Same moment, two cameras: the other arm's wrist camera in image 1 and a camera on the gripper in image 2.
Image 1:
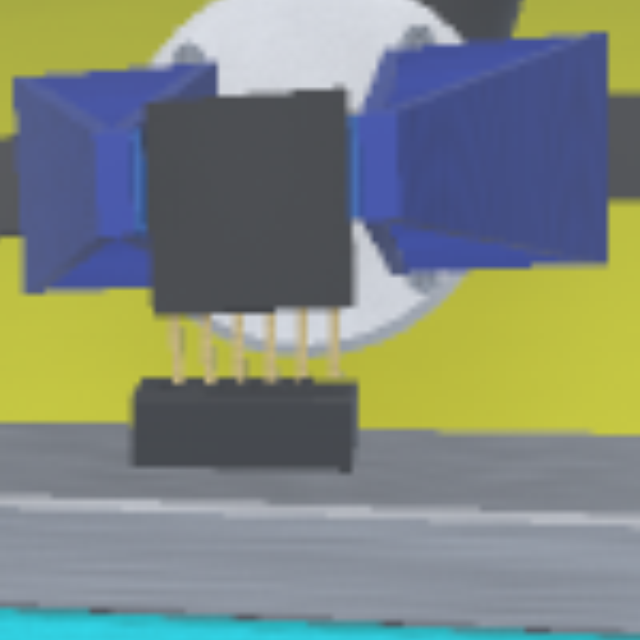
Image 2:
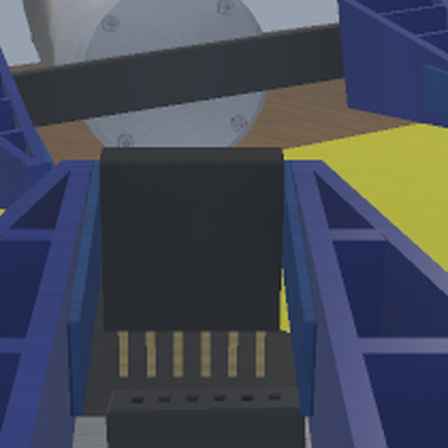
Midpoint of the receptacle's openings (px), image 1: [243, 386]
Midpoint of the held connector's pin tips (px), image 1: [256, 380]
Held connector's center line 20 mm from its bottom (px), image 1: [249, 199]
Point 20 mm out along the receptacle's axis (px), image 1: [241, 214]
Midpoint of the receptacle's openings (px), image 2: [205, 398]
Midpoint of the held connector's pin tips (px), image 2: [192, 374]
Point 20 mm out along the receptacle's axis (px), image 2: [199, 246]
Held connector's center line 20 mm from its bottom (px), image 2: [192, 238]
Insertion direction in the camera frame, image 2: [0.04, 0.98, 0.17]
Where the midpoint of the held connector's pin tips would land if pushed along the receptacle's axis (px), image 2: [192, 388]
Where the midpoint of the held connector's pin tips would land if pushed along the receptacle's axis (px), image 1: [256, 396]
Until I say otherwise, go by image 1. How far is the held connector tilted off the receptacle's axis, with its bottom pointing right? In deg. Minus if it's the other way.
1
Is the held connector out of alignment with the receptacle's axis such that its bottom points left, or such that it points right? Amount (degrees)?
1° right
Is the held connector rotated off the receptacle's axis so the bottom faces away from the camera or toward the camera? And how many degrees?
12° toward
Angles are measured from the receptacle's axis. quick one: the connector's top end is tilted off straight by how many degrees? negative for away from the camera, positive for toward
-12°
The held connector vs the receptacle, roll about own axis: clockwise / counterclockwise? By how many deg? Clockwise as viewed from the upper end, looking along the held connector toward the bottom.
3° counterclockwise
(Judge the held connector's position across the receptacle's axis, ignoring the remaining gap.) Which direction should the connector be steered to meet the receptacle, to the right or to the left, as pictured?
It should be steered to the left.
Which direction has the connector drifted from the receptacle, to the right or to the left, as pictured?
It has drifted to the right.
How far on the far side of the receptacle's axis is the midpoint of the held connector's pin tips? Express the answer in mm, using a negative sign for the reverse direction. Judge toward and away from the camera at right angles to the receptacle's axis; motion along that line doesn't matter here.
-3.6
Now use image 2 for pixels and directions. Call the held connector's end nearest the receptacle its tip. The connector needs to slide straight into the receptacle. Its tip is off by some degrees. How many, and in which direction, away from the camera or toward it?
12 degrees, away from the camera.
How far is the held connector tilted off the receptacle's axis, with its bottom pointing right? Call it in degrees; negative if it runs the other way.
-2
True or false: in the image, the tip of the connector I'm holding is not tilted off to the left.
False
